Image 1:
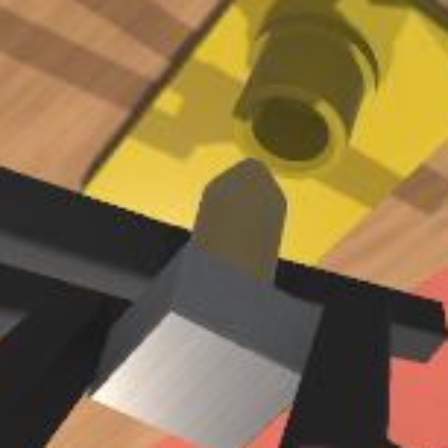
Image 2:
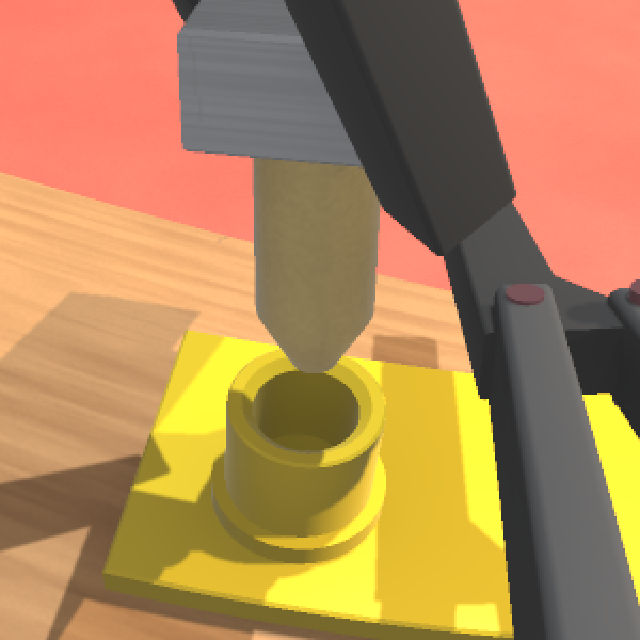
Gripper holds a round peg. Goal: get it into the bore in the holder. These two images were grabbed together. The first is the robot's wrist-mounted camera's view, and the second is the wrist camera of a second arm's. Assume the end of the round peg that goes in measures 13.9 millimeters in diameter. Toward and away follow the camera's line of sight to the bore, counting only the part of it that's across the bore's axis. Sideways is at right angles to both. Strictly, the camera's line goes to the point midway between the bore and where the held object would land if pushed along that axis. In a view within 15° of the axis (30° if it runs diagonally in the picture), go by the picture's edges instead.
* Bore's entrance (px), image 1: [288, 135]
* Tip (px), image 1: [252, 171]
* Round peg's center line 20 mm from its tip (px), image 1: [233, 252]
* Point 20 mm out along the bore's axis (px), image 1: [259, 208]
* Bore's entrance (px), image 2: [307, 402]
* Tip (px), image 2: [313, 358]
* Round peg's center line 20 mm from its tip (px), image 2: [316, 223]
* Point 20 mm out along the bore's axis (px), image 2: [318, 296]
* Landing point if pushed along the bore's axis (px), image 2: [306, 422]
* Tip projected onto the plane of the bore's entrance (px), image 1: [270, 126]
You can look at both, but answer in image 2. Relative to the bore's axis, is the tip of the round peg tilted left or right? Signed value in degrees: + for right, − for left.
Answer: 4
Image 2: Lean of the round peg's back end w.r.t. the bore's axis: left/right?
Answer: Left
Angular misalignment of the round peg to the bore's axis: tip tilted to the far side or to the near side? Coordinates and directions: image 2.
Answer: Near side
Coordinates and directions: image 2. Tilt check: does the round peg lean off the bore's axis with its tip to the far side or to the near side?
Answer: Near side
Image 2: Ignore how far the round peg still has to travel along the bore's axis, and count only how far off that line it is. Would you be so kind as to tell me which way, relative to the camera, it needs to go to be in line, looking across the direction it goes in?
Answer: Away from the camera
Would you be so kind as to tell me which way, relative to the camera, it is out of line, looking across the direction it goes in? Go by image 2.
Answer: Toward the camera
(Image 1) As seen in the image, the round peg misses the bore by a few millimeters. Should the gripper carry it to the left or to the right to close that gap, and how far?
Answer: To the right, 3 mm
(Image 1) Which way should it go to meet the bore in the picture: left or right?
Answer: Right
